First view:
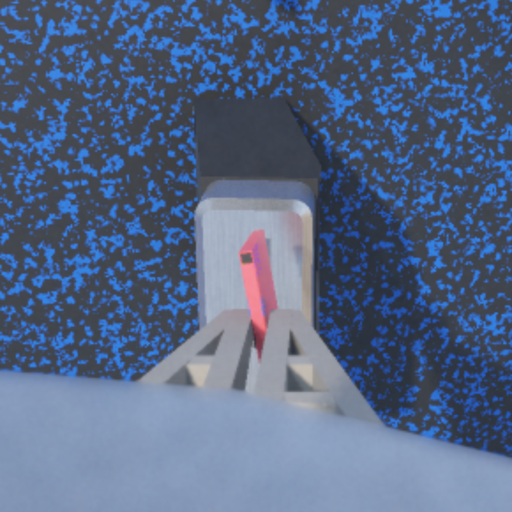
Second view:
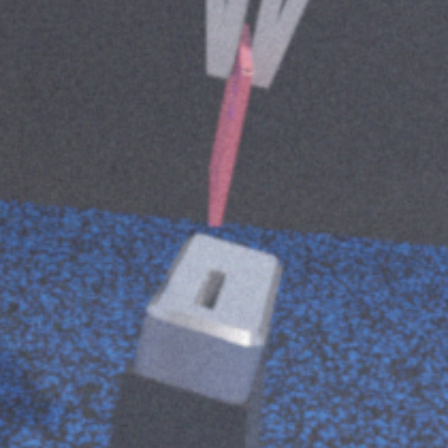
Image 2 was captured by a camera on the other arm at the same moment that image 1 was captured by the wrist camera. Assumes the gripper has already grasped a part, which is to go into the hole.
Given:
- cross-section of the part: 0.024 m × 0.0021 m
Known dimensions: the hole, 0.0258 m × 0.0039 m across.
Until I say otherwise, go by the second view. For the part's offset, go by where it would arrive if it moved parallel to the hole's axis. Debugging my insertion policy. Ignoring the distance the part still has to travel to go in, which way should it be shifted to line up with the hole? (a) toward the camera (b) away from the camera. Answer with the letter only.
b
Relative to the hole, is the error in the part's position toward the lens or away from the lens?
Toward the lens
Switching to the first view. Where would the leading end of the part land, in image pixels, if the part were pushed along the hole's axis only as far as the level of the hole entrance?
(279, 248)
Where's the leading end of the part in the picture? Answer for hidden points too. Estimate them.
(269, 292)
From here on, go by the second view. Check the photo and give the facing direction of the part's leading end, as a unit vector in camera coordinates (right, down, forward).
[-0.16, 0.82, 0.55]
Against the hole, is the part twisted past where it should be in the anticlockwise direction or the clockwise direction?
anticlockwise
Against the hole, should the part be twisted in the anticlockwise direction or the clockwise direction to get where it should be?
clockwise
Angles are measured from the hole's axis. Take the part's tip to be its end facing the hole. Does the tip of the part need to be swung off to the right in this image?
No.
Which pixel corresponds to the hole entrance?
(212, 287)
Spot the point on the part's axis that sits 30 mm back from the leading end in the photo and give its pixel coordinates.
(243, 57)
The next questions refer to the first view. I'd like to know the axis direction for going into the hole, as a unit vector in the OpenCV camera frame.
[0.04, -0.36, 0.93]
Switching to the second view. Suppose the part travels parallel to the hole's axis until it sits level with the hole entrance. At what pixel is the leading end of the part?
(186, 298)
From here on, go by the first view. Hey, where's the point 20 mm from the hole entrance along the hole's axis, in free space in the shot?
(250, 337)
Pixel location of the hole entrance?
(260, 295)
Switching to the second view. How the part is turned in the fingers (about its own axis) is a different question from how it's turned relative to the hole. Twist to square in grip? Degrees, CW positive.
+10°
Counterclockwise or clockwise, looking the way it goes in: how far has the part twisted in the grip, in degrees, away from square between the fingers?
counterclockwise, 10 degrees
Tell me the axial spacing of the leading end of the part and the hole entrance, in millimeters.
23.0 mm
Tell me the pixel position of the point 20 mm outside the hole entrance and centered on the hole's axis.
(236, 202)
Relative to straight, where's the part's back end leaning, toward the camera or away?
It's leaning toward the camera.
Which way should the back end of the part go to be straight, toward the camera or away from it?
Away from the camera, by 14°.
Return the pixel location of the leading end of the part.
(214, 195)
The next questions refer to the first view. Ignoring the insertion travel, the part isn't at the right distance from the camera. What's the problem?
It's too close to the camera.
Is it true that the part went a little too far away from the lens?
No
